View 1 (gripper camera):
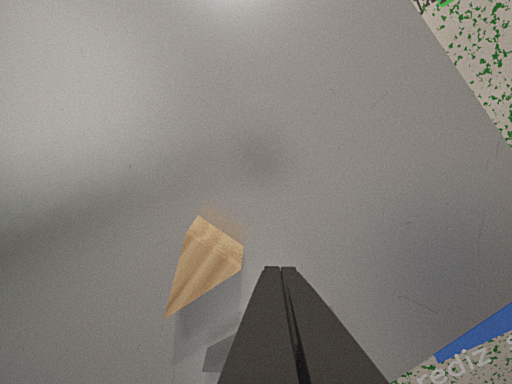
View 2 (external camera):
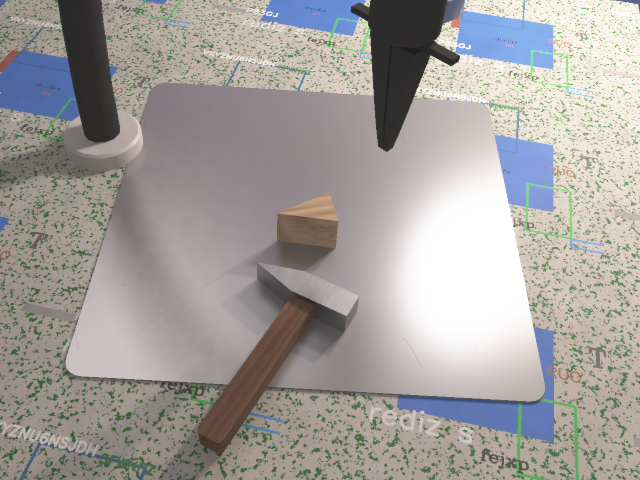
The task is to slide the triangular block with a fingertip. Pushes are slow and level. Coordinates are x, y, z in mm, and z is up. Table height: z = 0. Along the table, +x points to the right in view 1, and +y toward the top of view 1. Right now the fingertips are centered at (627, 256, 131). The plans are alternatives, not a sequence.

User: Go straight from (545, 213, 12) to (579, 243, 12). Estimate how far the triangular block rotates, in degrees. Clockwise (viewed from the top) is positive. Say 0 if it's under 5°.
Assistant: 22

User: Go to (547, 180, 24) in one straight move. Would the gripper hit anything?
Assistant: Yes.

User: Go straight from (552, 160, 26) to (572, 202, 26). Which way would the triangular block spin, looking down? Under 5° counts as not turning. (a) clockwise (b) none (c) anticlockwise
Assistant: a

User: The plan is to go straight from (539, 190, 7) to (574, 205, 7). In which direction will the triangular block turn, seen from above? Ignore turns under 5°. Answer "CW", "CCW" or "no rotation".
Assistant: CCW

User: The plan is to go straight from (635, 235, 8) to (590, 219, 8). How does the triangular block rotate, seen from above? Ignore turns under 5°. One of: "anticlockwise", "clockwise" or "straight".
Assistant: clockwise

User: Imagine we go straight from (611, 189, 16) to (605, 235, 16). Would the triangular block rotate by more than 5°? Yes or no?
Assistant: Yes

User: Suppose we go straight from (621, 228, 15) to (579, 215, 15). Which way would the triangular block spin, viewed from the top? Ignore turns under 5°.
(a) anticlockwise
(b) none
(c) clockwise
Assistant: c

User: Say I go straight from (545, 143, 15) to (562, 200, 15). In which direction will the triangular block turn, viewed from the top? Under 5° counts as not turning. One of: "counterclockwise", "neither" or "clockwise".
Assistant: clockwise

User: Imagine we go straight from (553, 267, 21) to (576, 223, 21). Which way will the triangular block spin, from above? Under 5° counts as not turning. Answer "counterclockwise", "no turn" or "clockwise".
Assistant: clockwise
